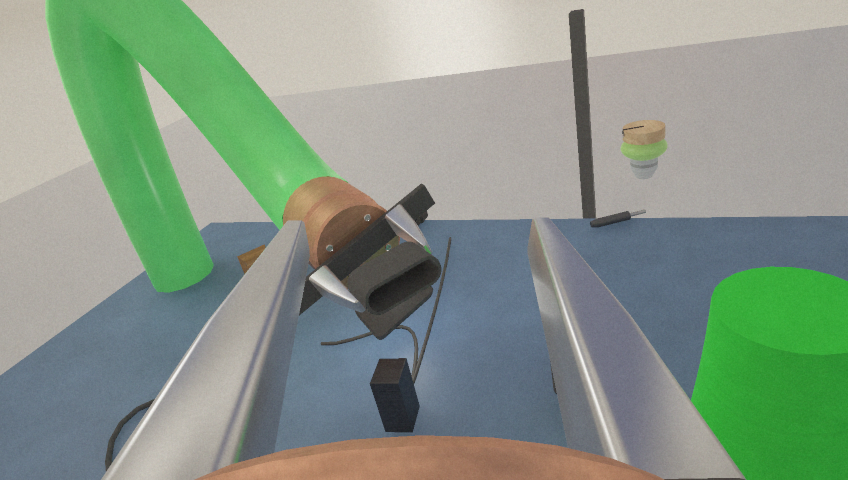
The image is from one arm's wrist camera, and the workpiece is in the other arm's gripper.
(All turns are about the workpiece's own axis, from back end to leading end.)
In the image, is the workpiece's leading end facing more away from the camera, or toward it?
Toward
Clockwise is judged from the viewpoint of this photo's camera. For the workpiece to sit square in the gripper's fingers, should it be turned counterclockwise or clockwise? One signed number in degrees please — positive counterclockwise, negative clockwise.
12.1
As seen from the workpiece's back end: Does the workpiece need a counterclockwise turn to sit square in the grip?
No
